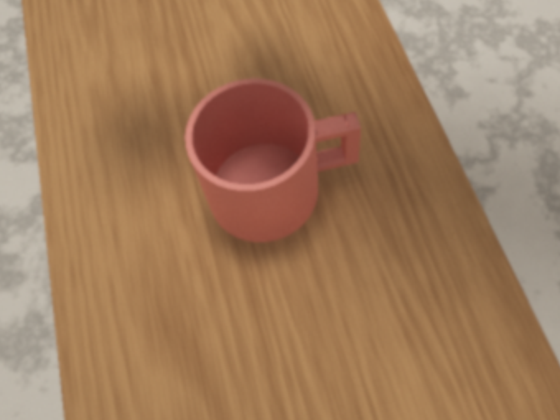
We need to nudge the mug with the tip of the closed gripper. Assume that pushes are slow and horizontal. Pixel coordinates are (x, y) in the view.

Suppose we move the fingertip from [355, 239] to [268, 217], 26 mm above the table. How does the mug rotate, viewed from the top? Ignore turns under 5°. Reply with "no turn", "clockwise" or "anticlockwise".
clockwise
